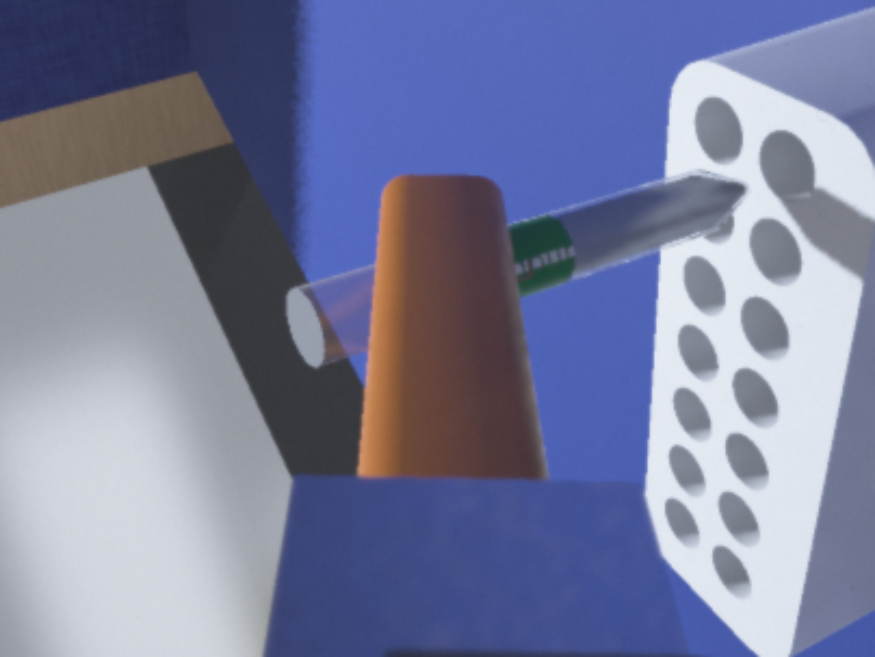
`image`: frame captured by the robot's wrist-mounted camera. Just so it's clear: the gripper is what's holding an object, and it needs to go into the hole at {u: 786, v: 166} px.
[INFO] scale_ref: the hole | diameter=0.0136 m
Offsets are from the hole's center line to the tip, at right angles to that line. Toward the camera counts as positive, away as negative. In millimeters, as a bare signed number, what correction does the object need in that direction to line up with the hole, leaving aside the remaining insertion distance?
6.5
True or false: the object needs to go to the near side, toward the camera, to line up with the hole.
True
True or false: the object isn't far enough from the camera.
False
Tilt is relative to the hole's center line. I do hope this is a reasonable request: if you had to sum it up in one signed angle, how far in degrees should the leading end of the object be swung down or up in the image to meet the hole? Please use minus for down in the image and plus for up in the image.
+2°
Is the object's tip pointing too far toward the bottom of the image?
Yes
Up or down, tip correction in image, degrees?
Up 2°
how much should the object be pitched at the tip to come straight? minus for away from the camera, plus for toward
+8°
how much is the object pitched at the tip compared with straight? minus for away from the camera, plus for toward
-8°
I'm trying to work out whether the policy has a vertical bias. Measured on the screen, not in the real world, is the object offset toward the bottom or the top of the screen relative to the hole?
Bottom
